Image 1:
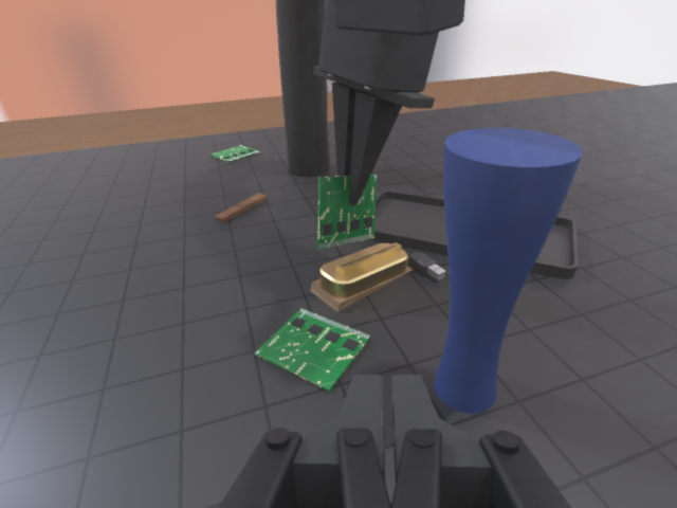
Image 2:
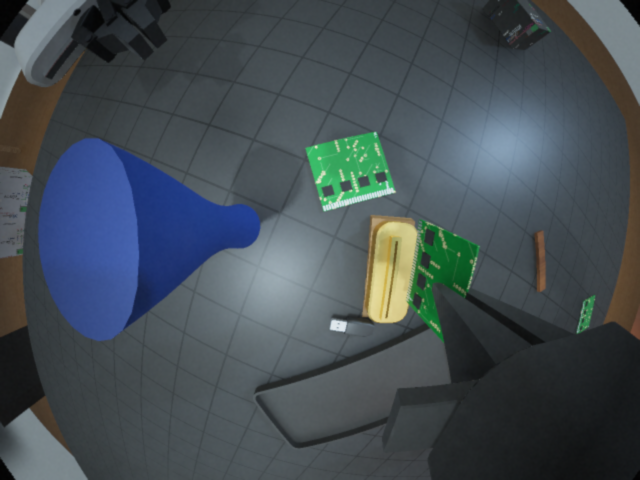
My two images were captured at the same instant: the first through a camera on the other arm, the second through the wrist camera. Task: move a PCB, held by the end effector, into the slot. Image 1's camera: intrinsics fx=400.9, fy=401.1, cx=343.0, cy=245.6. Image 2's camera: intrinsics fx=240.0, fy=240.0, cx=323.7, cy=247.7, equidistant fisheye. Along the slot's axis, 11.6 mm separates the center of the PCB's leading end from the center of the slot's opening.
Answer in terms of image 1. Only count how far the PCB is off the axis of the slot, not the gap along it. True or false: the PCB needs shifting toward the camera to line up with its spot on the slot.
False
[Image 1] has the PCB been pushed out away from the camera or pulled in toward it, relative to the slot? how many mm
pulled in toward the camera, 5 mm
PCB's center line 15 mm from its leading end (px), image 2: [426, 272]
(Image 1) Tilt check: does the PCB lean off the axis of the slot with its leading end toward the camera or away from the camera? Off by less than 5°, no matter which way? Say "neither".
toward
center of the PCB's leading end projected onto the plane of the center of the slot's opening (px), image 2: [407, 258]
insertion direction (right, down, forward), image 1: [-0.04, 0.88, 0.47]
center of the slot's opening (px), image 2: [391, 281]
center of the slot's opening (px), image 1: [371, 255]
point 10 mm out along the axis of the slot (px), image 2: [396, 286]
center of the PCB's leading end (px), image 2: [413, 262]
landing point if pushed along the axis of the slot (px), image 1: [346, 256]
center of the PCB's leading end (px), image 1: [347, 243]
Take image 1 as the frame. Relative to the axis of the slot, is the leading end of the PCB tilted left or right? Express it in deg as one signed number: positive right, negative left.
1
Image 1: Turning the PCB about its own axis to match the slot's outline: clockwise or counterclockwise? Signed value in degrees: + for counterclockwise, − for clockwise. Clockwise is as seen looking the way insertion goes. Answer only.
-3
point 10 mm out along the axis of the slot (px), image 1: [372, 243]
